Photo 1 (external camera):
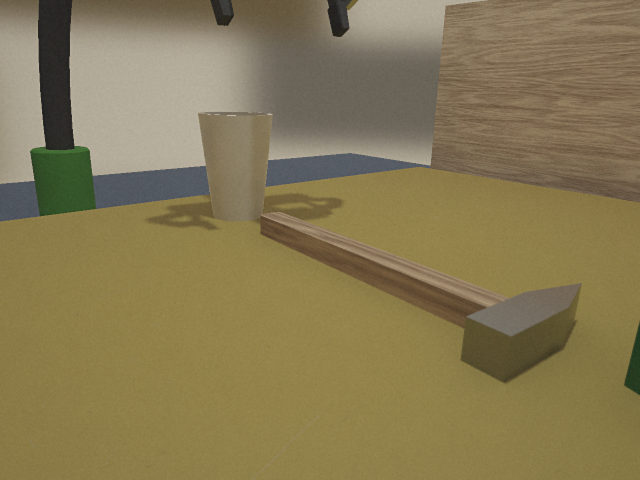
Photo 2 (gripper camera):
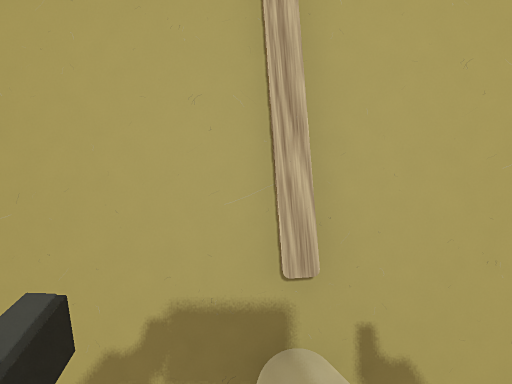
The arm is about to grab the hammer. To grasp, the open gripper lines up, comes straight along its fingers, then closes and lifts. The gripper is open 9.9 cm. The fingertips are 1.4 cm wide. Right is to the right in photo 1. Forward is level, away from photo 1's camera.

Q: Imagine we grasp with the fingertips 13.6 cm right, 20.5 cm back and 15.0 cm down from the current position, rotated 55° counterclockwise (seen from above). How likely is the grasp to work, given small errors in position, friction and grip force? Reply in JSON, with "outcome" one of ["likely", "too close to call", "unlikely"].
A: {"outcome": "unlikely"}
